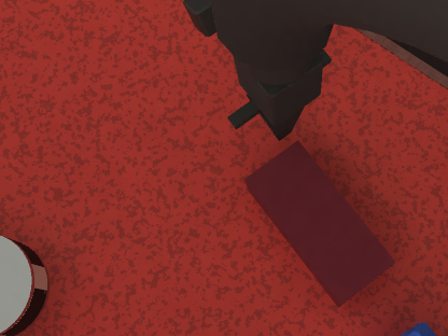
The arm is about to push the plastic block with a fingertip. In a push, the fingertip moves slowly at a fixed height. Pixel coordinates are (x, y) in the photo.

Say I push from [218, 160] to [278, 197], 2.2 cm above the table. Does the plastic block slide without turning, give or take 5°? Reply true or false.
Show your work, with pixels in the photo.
In the photo, it goes mostly right.
The center of mass is at [318, 224].
The push's line passes through the center of mass.
Pushing right, through the center of mass, slides it with almost no turn.
Answer: true
